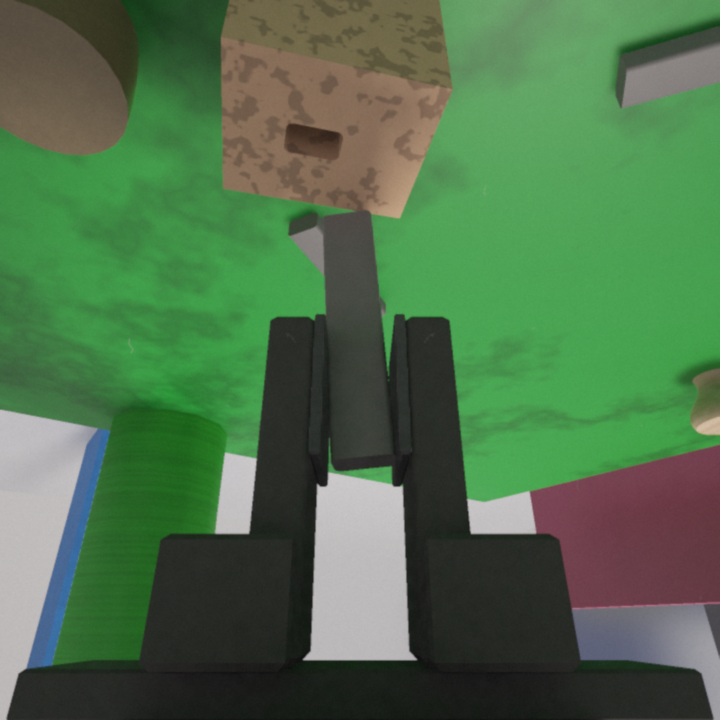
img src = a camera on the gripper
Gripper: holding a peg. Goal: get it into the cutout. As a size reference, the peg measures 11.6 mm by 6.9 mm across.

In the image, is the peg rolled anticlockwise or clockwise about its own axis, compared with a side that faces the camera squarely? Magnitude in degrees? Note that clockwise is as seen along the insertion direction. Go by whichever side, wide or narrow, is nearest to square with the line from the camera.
5° anticlockwise

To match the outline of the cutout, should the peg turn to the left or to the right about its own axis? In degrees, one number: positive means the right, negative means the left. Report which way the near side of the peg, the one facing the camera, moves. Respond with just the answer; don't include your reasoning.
20

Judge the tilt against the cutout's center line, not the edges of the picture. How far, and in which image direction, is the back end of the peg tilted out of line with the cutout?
3° to the right

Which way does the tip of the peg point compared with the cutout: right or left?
Left

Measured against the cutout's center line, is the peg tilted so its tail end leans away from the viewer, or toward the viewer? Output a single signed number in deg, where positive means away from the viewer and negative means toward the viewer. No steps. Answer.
-2

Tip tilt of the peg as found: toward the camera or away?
As found, the tip is tilted 2° away from the camera.

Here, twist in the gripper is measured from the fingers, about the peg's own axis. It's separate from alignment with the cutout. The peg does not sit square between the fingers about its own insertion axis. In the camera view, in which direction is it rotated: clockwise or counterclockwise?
Counterclockwise

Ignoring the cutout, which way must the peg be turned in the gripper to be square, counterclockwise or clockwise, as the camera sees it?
It must be turned clockwise in the gripper.

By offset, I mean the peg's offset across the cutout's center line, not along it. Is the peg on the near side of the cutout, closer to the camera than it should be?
No

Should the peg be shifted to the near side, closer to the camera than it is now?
Yes

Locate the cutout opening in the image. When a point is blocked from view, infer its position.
(313, 142)

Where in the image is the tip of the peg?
(347, 223)

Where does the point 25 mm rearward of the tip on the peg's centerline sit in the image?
(353, 308)

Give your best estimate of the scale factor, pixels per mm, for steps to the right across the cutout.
4.8

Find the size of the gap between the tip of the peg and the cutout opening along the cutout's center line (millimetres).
4.6

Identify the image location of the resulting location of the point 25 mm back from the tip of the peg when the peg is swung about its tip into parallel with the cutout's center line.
(346, 310)
